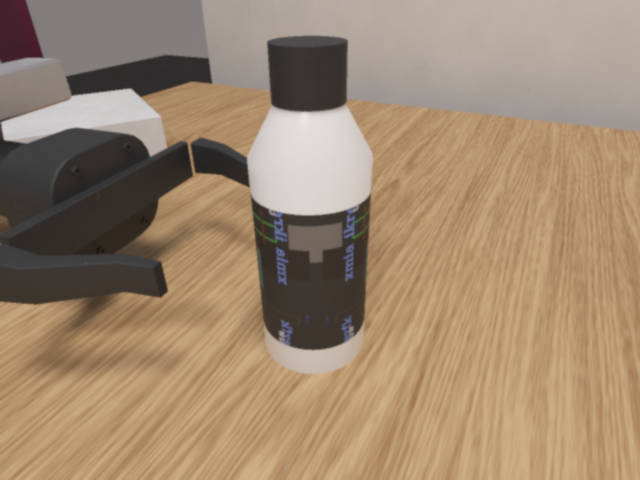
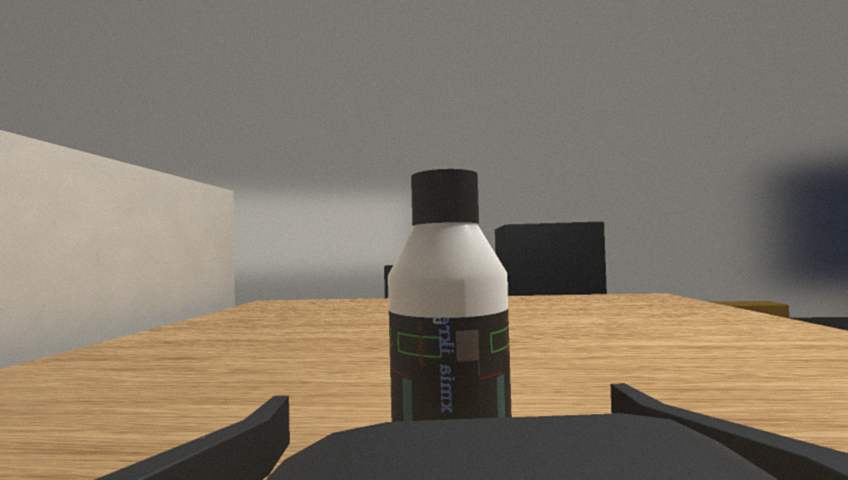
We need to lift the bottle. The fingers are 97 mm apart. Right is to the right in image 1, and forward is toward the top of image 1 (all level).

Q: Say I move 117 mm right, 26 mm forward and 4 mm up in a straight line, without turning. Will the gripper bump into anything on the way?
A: Yes.
